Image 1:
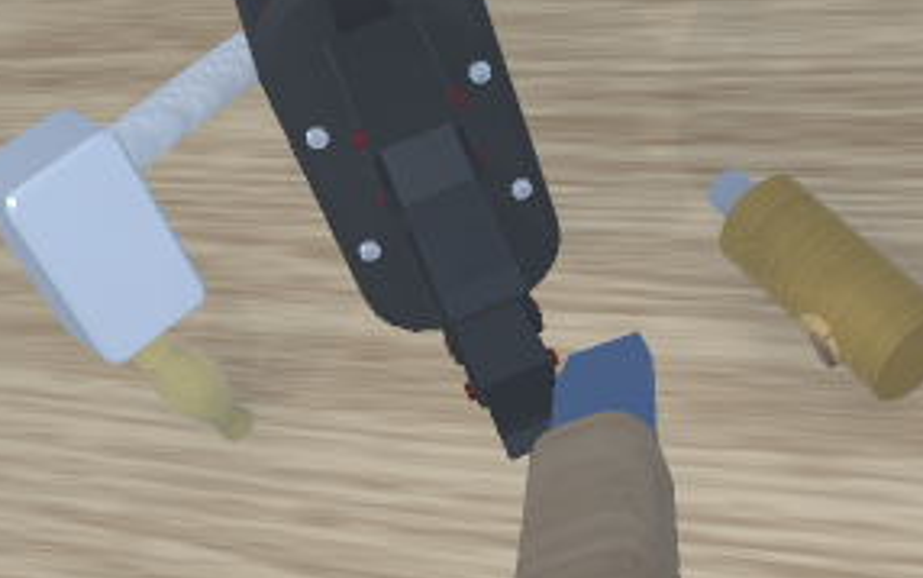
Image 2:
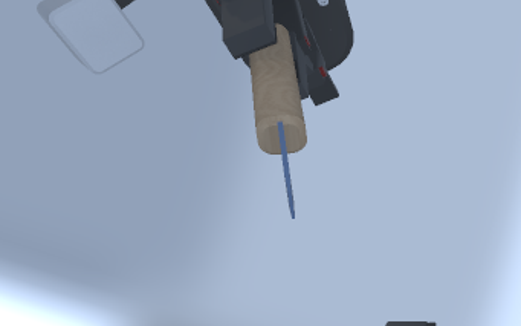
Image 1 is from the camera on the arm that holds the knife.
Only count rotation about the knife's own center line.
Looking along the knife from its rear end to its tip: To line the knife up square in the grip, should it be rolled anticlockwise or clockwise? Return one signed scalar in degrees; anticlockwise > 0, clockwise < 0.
-21
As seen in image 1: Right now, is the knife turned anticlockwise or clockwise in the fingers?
anticlockwise
